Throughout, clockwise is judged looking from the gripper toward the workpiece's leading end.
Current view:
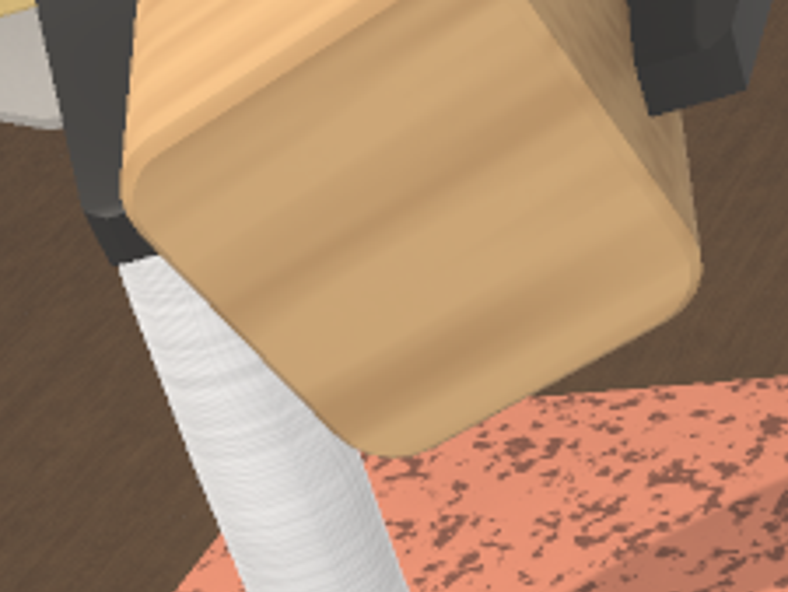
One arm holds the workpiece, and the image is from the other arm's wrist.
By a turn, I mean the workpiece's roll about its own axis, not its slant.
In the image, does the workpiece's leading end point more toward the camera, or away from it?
toward
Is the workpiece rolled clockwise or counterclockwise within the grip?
clockwise
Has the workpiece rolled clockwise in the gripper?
yes
